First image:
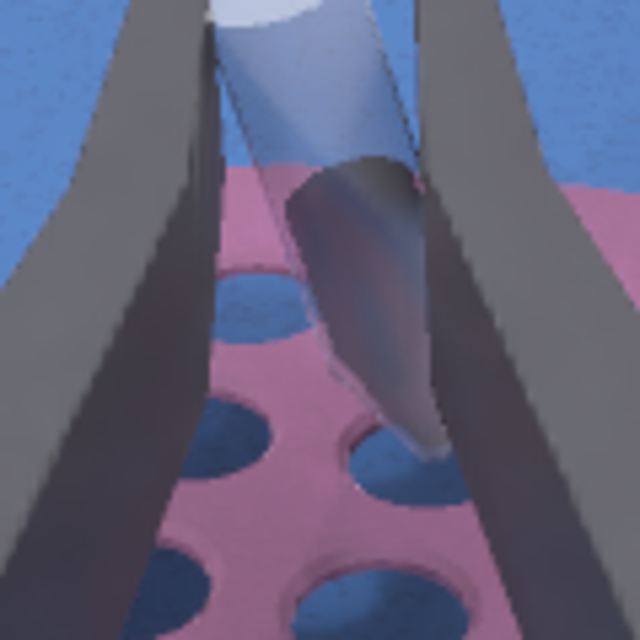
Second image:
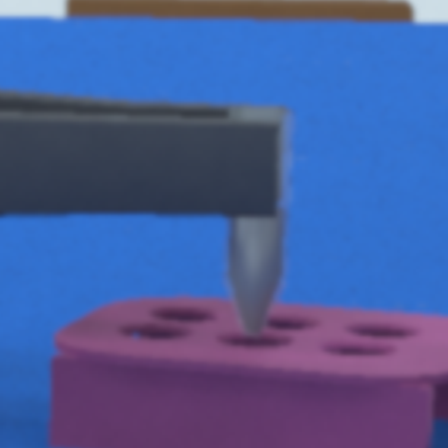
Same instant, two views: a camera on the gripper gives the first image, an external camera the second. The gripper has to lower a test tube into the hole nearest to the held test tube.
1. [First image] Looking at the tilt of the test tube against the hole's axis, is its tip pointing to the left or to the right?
right
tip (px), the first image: [436, 449]
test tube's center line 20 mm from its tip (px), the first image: [353, 208]
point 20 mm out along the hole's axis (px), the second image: [260, 217]
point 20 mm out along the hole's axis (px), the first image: [420, 199]
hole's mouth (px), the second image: [255, 339]
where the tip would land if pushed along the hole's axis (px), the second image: [251, 339]
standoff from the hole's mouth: 0.5 mm
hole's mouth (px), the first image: [429, 449]
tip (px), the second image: [251, 337]
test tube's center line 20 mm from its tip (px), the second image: [257, 214]
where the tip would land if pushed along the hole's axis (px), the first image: [436, 454]
